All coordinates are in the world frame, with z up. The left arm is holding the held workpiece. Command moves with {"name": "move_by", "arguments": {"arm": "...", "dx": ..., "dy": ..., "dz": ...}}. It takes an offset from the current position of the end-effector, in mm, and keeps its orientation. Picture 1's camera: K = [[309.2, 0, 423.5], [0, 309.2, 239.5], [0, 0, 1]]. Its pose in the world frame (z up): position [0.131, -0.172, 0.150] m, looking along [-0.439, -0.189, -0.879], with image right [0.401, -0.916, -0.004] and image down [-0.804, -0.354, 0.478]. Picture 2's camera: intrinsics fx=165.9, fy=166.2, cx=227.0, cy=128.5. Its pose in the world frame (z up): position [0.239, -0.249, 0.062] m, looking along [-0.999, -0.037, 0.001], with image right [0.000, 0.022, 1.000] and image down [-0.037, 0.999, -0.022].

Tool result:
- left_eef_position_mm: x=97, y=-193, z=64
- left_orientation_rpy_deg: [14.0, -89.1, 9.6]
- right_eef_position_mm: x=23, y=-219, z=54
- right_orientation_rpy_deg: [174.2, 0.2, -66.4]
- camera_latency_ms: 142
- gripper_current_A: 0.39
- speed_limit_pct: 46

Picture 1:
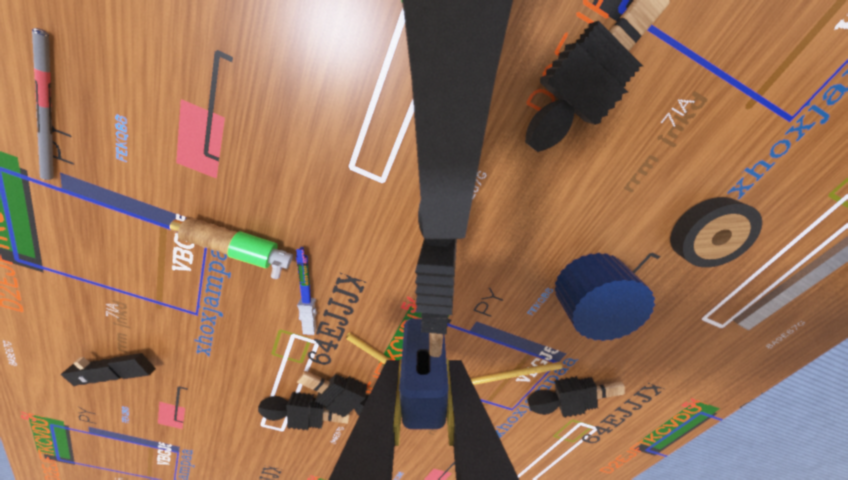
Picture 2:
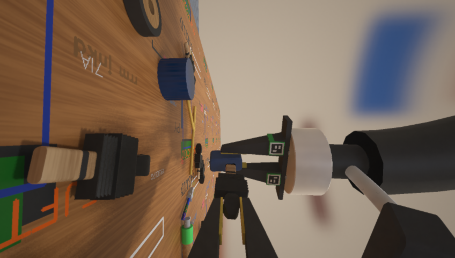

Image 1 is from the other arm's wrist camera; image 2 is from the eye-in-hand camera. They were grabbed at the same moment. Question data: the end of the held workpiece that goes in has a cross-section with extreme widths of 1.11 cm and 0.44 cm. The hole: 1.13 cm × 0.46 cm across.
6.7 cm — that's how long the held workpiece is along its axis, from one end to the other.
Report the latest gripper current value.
0.39 A
